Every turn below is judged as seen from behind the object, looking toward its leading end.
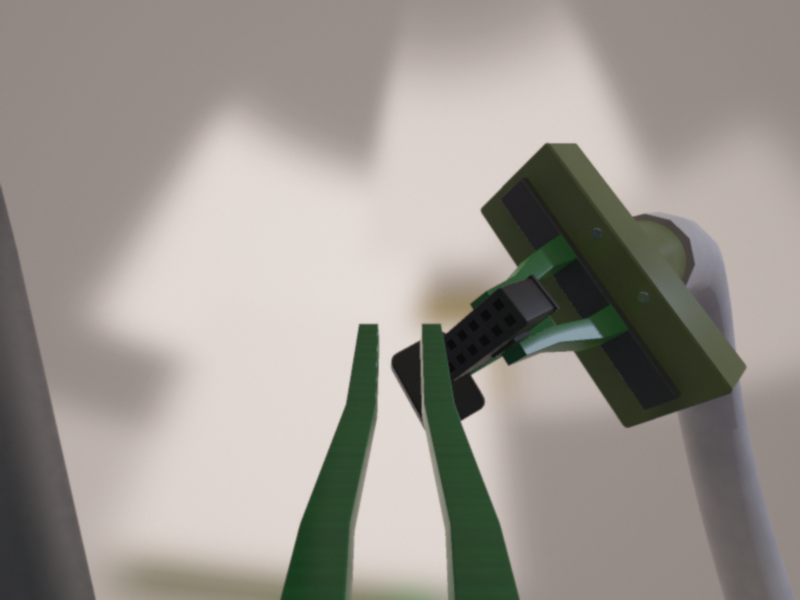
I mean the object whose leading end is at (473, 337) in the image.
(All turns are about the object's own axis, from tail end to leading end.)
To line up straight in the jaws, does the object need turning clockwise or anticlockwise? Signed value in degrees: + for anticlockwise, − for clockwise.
+4
